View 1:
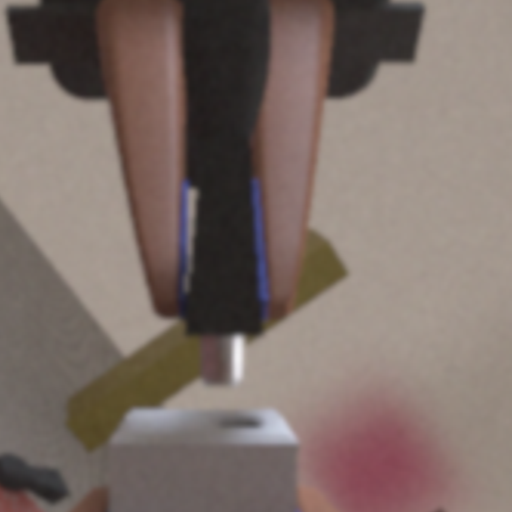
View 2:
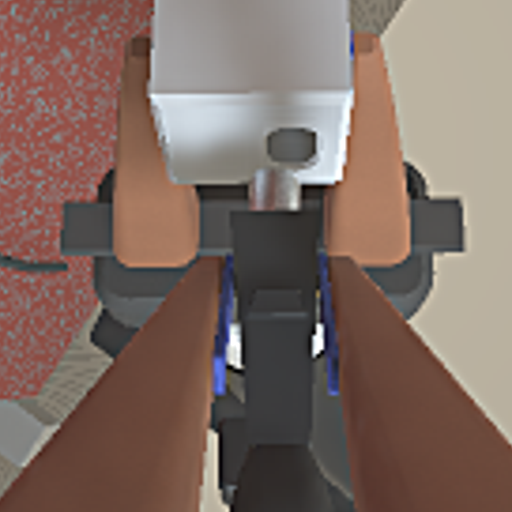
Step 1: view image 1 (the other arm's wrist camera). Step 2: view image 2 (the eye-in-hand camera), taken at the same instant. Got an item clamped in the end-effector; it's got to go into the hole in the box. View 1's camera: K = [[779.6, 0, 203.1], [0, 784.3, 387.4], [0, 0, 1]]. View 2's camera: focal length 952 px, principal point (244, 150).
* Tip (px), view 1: (221, 383)
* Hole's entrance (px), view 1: (239, 421)
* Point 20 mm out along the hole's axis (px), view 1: (239, 320)
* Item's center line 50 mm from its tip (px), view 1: (224, 123)
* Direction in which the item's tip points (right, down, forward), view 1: [-0.01, 0.99, 0.12]
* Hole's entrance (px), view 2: (291, 150)
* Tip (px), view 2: (273, 183)
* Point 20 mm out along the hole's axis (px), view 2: (294, 252)
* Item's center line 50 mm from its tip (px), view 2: (280, 477)
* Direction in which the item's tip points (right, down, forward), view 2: [-0.01, -0.88, 0.47]
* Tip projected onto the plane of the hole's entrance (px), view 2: (273, 146)
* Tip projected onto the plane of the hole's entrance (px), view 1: (221, 420)
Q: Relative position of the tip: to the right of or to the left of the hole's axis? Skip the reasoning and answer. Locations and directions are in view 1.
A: Left
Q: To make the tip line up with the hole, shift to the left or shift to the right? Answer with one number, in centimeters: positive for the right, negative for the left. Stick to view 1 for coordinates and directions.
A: 0.34
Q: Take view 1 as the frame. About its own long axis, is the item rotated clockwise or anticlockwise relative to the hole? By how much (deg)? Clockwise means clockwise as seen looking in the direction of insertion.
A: 0°
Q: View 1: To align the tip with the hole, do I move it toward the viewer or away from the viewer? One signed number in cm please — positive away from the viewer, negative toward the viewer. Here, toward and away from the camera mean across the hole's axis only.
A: -0.14
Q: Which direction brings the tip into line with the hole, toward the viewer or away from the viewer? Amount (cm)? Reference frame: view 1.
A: Toward, 0.14 cm
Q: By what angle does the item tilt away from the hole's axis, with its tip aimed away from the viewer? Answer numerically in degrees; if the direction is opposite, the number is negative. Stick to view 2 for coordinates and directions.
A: 0
